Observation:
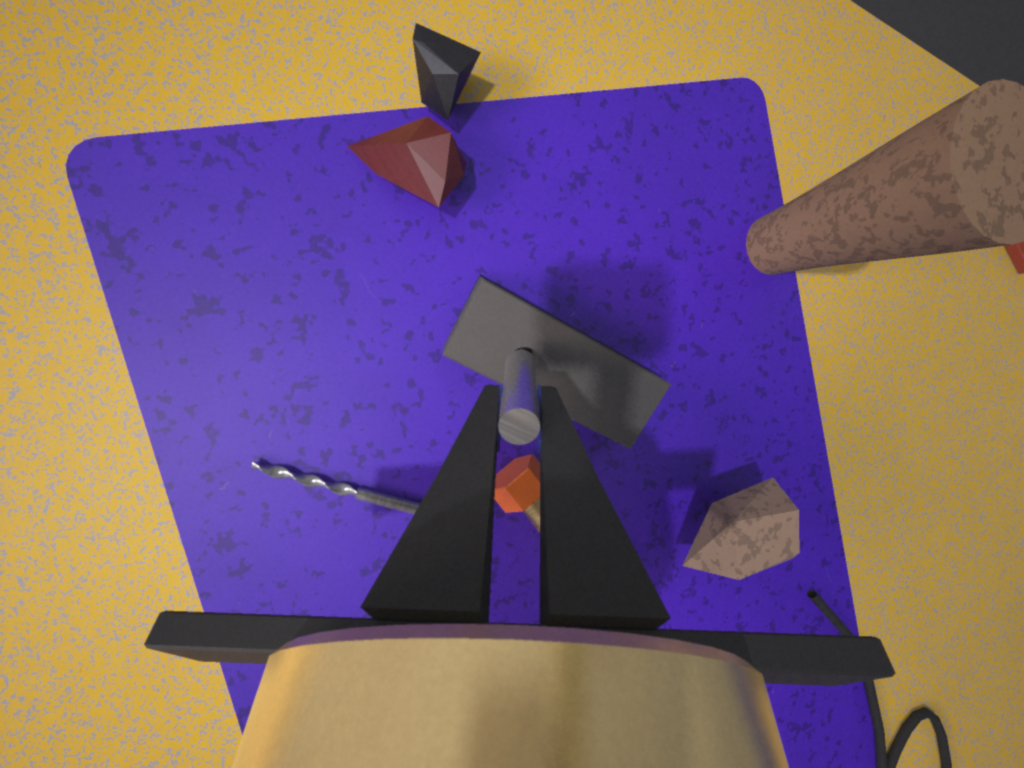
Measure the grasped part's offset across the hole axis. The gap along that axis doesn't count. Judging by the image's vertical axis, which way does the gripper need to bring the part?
Down
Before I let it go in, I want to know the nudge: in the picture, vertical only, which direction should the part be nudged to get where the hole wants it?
Down
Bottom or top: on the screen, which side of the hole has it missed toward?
top
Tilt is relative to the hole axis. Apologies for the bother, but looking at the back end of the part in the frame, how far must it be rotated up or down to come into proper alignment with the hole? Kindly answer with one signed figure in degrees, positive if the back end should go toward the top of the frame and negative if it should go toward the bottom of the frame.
+9°
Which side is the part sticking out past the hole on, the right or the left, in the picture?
left
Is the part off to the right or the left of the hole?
It's off to the left.
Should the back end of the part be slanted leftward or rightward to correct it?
It should be slanted rightward.
